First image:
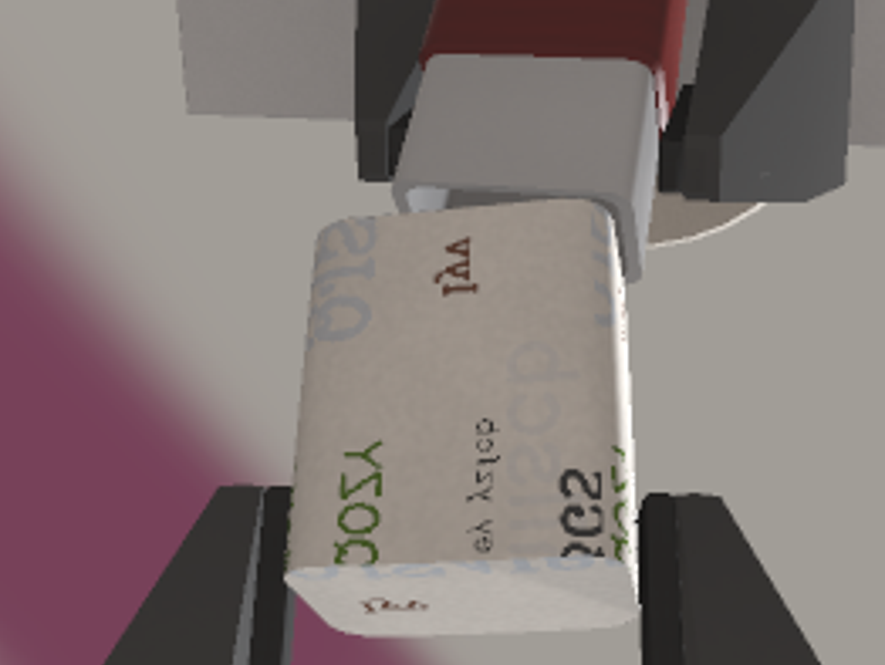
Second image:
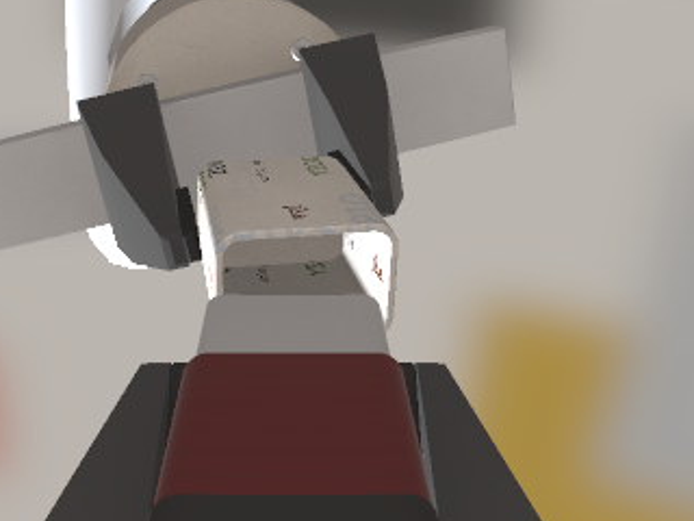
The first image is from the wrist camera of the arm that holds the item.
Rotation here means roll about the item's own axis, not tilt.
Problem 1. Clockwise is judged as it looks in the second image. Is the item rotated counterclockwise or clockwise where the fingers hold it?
Clockwise

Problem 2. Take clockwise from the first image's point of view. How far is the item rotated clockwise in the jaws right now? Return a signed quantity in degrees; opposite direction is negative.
-11.4
